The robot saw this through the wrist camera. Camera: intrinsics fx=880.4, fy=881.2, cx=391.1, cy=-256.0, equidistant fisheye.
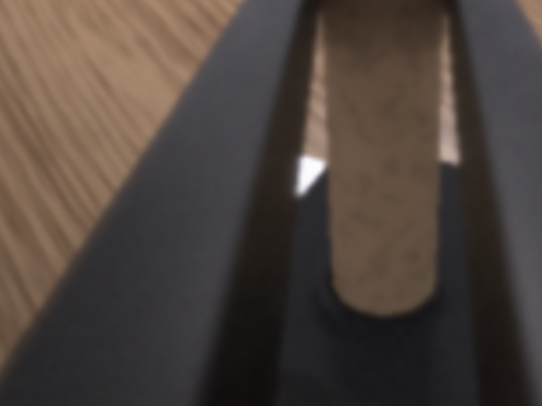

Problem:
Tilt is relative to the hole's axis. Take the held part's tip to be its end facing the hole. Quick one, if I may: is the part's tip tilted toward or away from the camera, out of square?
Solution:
Toward
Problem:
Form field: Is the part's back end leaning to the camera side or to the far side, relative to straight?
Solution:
The back end leans 5° to the far side.
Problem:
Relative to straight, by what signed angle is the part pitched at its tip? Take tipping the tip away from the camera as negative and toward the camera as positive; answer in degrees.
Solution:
+5°
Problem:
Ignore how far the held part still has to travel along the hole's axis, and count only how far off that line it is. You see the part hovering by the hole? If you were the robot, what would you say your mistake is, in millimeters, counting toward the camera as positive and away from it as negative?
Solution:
+4 mm
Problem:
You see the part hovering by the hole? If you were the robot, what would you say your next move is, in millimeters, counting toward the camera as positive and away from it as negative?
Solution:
-4 mm
